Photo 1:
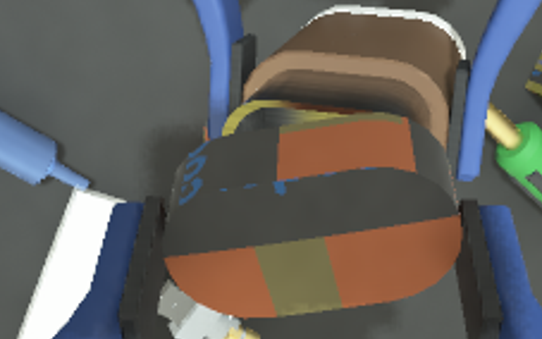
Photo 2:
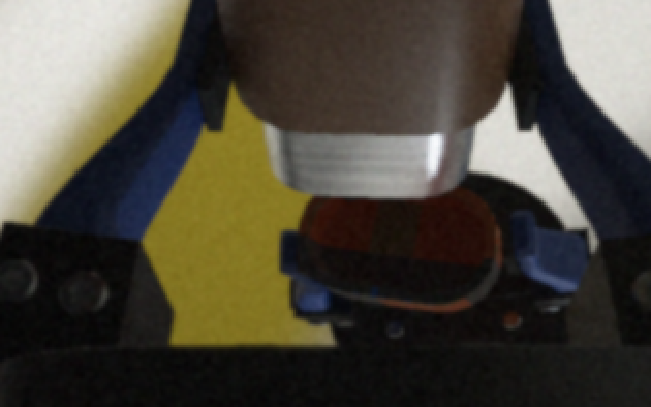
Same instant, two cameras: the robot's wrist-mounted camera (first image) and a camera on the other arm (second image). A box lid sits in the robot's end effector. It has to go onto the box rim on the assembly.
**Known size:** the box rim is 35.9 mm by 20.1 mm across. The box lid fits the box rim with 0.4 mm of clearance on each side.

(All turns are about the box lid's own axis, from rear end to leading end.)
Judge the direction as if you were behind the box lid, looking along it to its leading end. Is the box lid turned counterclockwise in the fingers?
Yes
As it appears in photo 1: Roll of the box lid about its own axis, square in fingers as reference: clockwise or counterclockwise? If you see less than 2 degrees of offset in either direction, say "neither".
Counterclockwise
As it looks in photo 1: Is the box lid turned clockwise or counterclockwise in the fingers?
Counterclockwise
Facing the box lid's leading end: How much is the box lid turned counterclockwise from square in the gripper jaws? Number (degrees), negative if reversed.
-12
